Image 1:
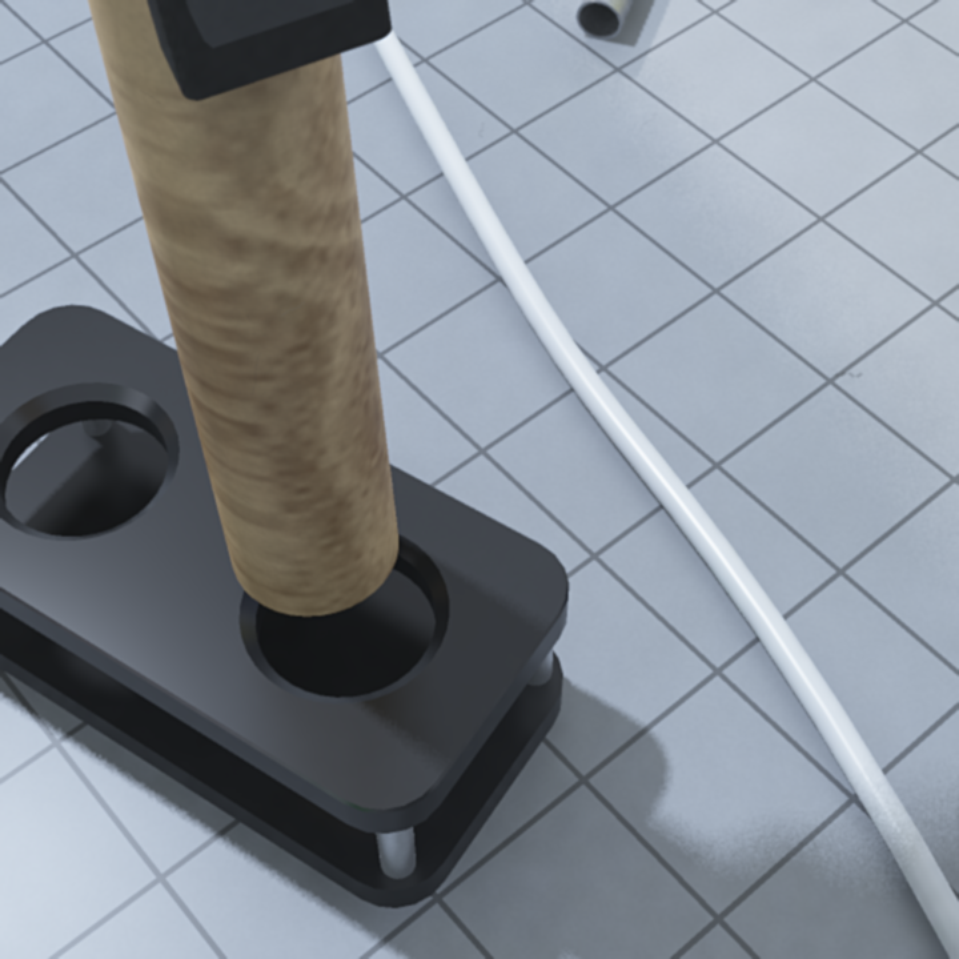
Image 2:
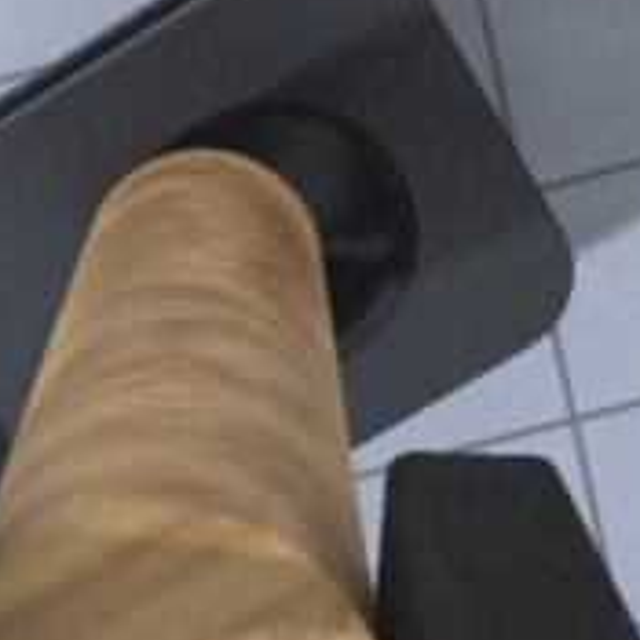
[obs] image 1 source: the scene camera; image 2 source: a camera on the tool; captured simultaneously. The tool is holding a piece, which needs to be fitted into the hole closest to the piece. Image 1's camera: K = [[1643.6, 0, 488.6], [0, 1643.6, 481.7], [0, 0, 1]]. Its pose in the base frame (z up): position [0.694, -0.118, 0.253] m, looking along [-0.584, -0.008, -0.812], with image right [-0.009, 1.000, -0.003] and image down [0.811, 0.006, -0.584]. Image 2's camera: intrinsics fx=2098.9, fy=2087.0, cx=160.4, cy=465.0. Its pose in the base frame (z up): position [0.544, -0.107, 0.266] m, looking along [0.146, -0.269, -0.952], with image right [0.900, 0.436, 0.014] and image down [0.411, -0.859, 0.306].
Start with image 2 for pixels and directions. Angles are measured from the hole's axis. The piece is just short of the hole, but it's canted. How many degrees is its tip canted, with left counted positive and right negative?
-3°
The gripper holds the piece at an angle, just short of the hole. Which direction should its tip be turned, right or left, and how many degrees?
Left, 3 degrees
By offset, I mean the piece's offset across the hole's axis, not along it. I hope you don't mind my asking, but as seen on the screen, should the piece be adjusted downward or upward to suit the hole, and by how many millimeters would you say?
Upward, 1 mm
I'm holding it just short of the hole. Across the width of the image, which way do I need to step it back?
To the right.
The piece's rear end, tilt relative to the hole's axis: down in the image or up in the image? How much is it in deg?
0 deg
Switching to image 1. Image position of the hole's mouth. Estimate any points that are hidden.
(344, 610)
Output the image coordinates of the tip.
(314, 546)
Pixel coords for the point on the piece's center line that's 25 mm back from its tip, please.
(293, 428)
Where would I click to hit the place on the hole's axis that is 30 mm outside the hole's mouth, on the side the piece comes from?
(326, 483)
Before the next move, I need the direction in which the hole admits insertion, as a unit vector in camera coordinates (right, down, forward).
[0.00, 0.58, 0.81]
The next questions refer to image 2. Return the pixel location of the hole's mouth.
(273, 243)
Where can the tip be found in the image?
(202, 265)
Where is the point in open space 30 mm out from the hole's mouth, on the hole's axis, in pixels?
(296, 313)
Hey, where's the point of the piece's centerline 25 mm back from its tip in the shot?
(196, 327)
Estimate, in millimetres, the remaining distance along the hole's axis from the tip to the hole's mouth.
7 mm
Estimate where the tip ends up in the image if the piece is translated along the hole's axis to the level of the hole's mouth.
(200, 252)
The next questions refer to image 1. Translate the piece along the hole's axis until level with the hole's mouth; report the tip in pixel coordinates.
(319, 571)
